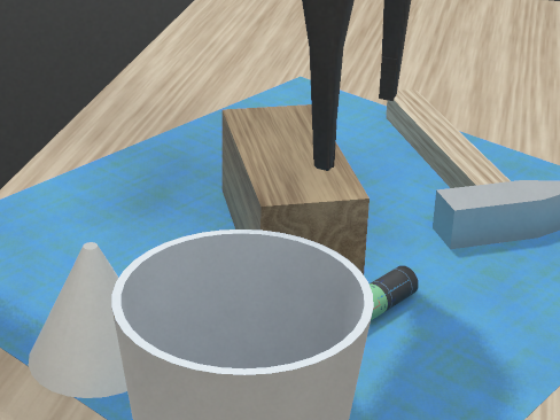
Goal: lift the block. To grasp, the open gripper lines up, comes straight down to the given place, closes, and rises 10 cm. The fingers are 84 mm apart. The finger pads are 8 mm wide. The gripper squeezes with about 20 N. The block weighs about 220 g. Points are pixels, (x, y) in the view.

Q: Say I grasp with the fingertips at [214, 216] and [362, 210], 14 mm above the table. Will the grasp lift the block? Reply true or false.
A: true
